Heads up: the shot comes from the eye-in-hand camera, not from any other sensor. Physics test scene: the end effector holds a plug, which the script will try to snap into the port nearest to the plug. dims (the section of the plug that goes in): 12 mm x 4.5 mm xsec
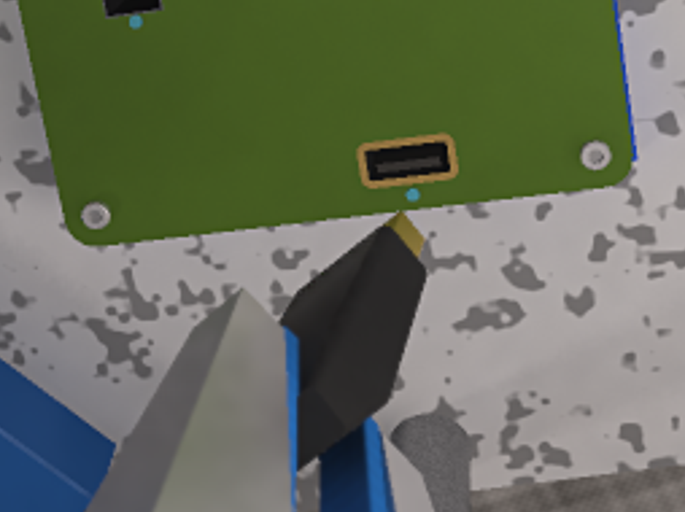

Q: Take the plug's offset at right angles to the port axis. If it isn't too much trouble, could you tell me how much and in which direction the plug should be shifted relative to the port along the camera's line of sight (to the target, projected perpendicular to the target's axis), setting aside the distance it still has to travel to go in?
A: 3 mm away from the camera
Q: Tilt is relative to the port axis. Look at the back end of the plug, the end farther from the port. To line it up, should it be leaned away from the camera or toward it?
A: Away
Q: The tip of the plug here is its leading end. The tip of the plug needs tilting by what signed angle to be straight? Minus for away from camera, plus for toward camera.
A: +8°
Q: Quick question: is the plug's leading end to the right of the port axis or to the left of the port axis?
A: Left
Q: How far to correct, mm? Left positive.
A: -3 mm
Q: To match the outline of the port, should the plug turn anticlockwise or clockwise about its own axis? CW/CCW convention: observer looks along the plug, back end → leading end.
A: Clockwise
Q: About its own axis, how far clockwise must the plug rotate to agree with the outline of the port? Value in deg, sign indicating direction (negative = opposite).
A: 32
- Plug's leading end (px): (375, 254)
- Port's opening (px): (407, 161)
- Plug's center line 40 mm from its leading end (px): (316, 381)
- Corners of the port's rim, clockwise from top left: (363, 150), (446, 140), (451, 171), (369, 181)
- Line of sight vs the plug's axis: 18°
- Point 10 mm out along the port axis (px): (404, 185)
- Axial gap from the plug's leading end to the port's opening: 41 mm
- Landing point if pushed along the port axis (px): (392, 139)
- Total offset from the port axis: 4 mm
